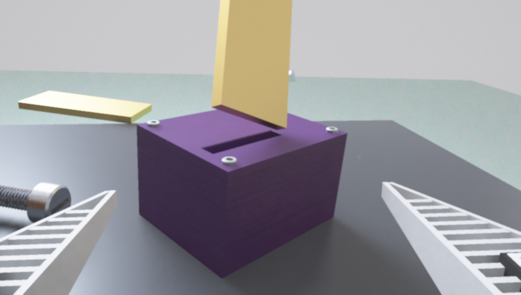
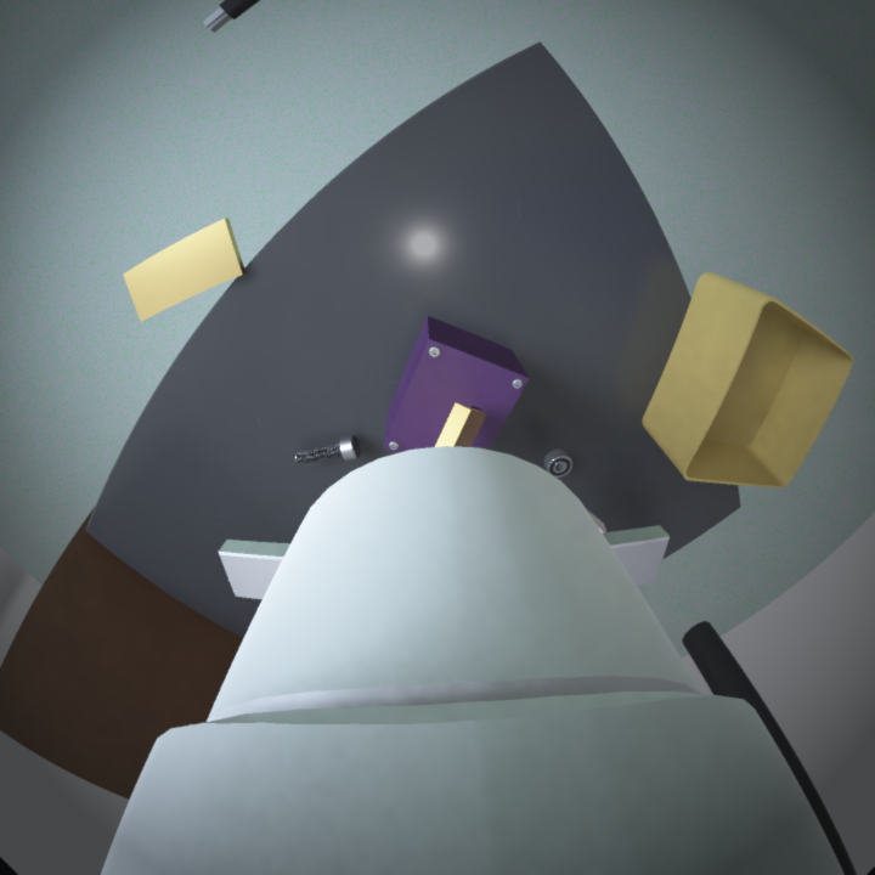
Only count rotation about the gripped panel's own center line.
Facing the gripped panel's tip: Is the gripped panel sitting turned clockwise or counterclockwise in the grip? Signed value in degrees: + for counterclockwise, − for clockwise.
27
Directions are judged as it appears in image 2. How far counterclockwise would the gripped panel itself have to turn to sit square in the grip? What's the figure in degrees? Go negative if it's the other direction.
27
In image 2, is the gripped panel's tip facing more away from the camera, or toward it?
away
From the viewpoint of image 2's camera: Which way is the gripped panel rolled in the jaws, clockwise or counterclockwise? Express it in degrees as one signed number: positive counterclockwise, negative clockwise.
-27
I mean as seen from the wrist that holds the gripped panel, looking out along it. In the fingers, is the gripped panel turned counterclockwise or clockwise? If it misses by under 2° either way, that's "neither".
clockwise
